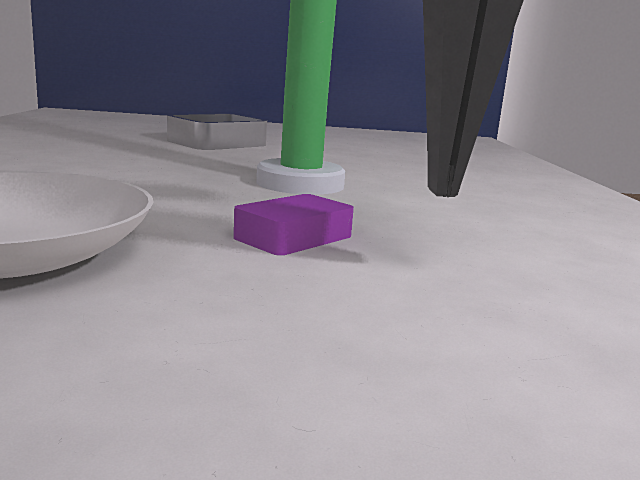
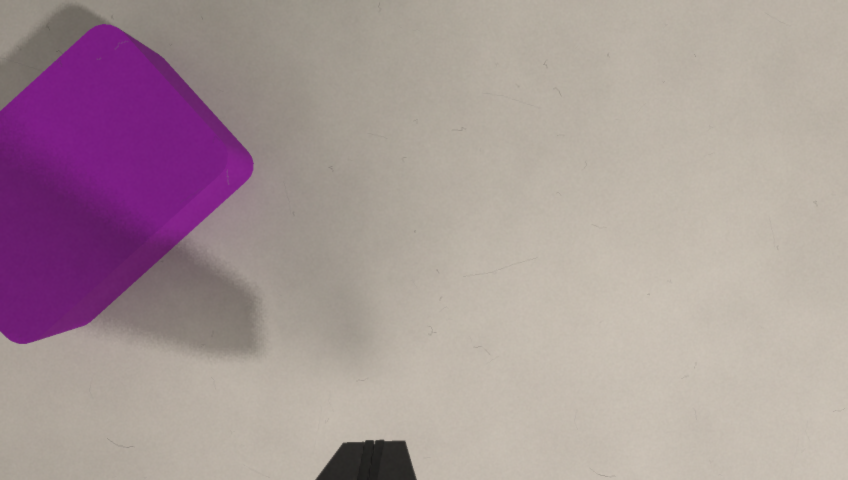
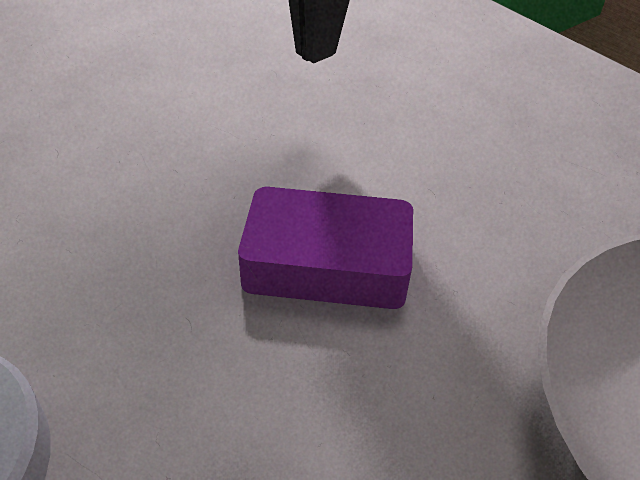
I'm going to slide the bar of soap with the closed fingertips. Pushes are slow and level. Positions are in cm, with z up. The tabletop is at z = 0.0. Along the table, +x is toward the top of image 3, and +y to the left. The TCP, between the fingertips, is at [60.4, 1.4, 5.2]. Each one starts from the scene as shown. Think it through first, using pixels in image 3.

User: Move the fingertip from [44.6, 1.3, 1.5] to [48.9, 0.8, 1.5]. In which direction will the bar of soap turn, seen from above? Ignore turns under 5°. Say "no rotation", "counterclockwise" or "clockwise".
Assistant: Center of mass: [328, 245]
Path: [314, 328] to [325, 253]
The line of the push goes through the center of mass.
That leaves almost no lever to turn it.
Answer: no rotation

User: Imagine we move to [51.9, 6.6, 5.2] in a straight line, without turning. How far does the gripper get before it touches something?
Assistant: Path of the gripper's tip: [315, 55] to [201, 148]
Height above the table: 5.2 cm to 5.2 cm
Nothing is in the way.
Answer: All the way

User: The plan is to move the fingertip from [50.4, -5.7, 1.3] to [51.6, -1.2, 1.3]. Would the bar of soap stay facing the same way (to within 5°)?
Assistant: Center of mass: [328, 245]
Path: [458, 237] to [366, 218]
Looking along the push, its line passes 2.2 cm right of the center of mass.
Pushing on the right turns it counterclockwise.
Answer: No.

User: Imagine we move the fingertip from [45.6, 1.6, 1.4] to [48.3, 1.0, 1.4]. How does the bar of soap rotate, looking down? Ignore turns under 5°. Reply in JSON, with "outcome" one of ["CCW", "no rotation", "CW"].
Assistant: Center of mass: [328, 245]
Path: [308, 311] to [321, 264]
The line of the push goes through the center of mass.
That leaves almost no lever to turn it.
Answer: {"outcome": "no rotation"}

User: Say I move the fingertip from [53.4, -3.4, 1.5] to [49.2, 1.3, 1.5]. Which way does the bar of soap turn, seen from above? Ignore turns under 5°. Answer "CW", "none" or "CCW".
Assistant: Center of mass: [328, 245]
Path: [406, 191] to [316, 248]
The line of the push goes through the center of mass.
The fingertip meets that side 41° from head-on, so it slides along it, and the force ends up left of the center of mass.
That turns it clockwise.
Answer: CW

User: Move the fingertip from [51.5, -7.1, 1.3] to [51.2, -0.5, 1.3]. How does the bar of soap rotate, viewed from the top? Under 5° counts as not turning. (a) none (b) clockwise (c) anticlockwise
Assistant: Center of mass: [328, 245]
Path: [484, 221] to [352, 222]
Looking along the push, its line passes 1.3 cm right of the center of mass.
Pushing on the right turns it counterclockwise.
Answer: c
